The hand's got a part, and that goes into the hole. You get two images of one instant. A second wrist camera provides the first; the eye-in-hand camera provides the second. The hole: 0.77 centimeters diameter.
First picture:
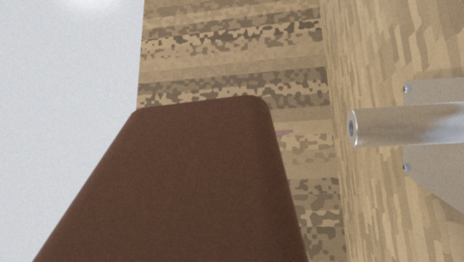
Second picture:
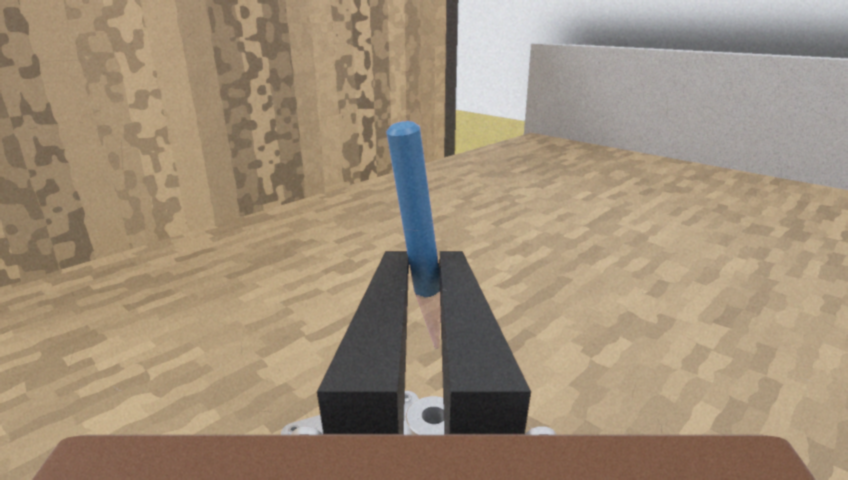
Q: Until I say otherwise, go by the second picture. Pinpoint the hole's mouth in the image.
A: [433, 415]

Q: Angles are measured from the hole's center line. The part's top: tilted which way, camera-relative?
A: Toward the camera.

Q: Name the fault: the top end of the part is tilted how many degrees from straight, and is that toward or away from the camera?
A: 6 degrees toward the camera

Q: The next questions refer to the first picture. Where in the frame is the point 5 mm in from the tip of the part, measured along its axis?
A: [281, 132]

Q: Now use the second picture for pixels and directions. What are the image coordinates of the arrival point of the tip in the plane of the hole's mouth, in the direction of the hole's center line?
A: [436, 415]

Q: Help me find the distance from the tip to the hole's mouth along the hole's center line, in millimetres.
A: 25.6 mm

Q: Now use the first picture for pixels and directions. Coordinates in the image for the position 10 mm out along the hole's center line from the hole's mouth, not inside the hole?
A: [327, 129]

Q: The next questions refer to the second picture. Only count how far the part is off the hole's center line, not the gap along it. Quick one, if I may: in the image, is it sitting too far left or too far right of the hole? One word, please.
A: right

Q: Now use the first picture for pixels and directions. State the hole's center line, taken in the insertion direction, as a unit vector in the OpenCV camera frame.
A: [0.98, -0.06, -0.16]

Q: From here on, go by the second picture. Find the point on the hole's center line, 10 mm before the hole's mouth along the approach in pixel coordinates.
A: [434, 389]

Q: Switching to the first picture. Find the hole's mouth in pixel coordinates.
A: [351, 128]

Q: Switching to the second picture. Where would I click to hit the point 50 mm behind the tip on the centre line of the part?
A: [412, 191]

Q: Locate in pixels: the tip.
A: [436, 347]

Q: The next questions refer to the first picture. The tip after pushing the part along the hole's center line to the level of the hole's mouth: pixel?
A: [351, 127]

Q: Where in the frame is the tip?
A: [292, 130]

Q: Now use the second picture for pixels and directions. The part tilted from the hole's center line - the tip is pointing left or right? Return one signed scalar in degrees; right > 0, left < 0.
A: 7
